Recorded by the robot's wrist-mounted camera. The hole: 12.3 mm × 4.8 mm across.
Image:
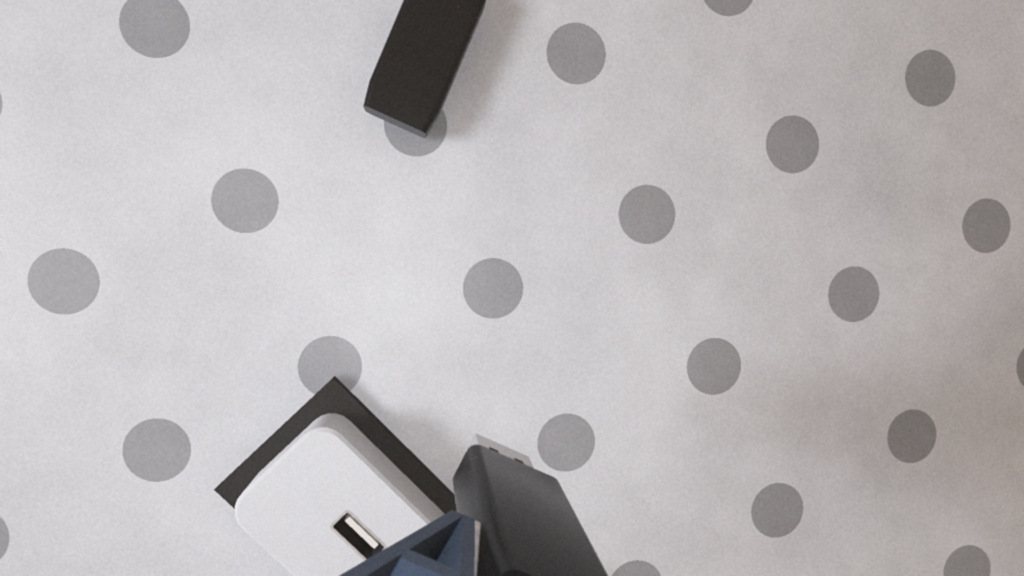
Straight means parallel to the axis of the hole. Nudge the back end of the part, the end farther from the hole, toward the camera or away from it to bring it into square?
Toward the camera
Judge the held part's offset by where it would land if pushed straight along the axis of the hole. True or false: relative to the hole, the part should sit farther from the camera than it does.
True
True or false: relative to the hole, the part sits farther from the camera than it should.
False
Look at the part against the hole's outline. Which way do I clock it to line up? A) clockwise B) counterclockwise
A
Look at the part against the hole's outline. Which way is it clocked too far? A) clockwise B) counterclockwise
B
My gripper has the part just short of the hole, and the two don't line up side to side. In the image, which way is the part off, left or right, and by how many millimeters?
Right, 28 mm
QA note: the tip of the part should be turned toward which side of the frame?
Right
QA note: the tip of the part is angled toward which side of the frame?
Left
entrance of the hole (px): (358, 536)
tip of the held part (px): (497, 454)
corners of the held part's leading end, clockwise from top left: (474, 432), (529, 456), (518, 476), (464, 452)
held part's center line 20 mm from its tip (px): (513, 502)
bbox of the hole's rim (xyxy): [331, 511, 384, 562]
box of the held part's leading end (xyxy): [464, 432, 529, 476]
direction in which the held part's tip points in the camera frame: [-0.16, -0.13, 0.98]
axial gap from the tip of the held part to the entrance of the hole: 27 mm
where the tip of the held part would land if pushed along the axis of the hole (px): (484, 419)
